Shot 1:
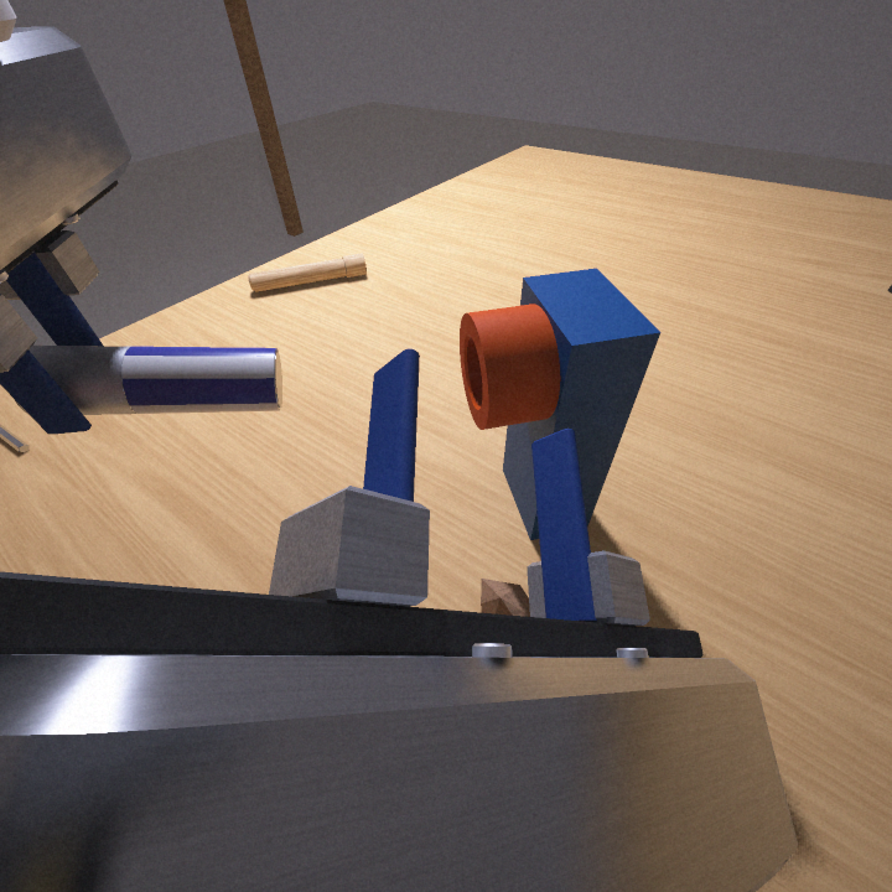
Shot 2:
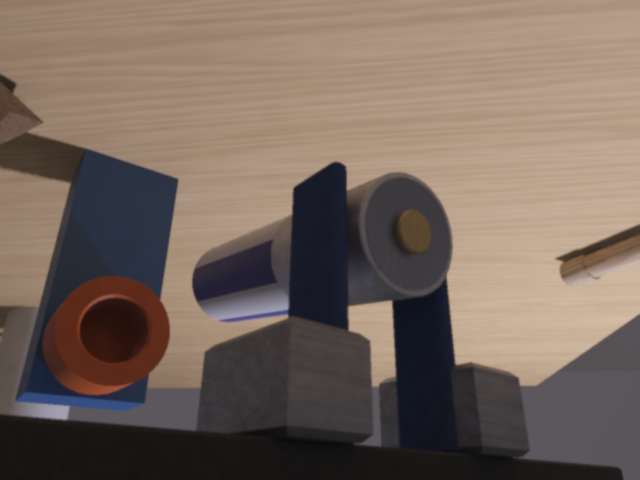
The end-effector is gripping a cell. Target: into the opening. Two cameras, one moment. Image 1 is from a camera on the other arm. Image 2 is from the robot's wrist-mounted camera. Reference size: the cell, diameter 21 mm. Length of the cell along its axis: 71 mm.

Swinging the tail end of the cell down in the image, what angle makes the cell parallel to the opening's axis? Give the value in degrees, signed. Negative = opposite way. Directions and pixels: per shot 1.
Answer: 8

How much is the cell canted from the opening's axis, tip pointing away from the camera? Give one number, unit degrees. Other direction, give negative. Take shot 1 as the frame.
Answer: 6

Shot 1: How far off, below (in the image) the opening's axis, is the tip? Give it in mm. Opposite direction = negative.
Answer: -7.2

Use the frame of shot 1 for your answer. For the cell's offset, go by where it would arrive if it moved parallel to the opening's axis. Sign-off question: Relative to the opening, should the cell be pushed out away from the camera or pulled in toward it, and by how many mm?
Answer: In toward the camera, 9.9 mm

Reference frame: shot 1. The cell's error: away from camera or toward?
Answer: Away from the camera.
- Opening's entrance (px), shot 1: (472, 372)
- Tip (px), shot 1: (279, 379)
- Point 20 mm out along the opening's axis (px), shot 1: (413, 381)
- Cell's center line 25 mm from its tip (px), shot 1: (197, 380)
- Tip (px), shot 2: (228, 283)
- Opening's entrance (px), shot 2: (116, 329)
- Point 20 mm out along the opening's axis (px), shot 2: (133, 315)
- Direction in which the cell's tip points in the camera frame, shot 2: [-0.57, 0.18, 0.80]
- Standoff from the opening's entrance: 63.9 mm
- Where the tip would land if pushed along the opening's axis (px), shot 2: (150, 334)
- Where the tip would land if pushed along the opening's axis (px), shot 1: (463, 352)
